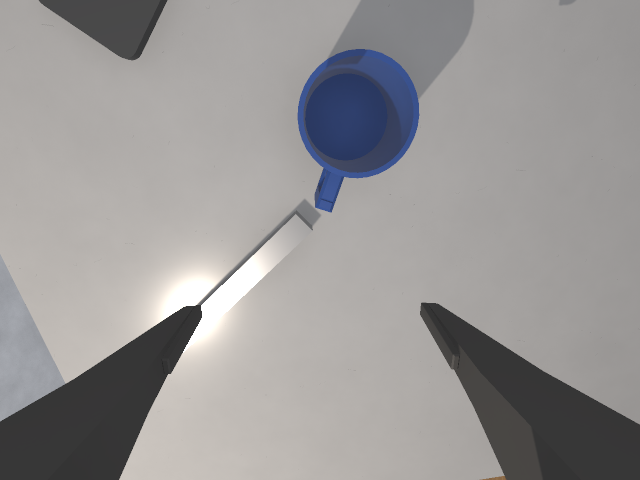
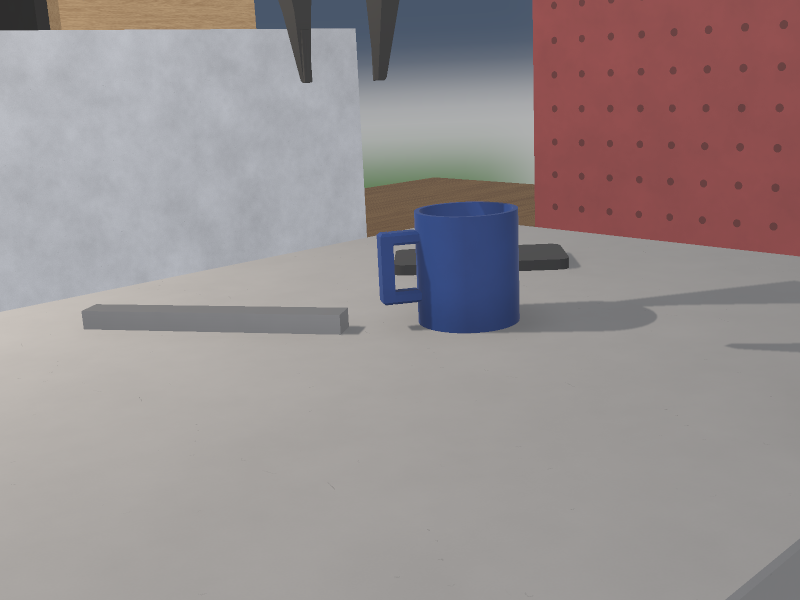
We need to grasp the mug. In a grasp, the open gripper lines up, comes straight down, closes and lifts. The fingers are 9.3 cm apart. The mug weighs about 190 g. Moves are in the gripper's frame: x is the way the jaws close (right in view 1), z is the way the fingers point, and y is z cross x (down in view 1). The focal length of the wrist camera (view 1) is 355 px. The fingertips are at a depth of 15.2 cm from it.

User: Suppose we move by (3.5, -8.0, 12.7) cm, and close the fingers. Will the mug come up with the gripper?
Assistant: Yes

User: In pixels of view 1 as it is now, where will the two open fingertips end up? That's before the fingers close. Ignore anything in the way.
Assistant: (294, 116) and (427, 116)

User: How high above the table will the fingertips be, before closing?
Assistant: 4.6 cm

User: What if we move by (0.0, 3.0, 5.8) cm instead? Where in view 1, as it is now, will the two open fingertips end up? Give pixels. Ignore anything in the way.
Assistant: (235, 306) and (388, 304)

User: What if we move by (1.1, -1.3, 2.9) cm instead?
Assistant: (239, 256) and (427, 254)

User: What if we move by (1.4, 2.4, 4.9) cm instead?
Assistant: (255, 305) and (416, 303)

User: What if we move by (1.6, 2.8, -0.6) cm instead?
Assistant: (241, 375) and (454, 371)

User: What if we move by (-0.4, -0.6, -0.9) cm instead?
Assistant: (182, 308) and (418, 305)

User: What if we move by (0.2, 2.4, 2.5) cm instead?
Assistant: (225, 327) and (405, 325)

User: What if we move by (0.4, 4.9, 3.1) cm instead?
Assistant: (235, 361) and (403, 359)

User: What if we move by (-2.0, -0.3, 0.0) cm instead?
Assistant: (152, 305) and (373, 302)
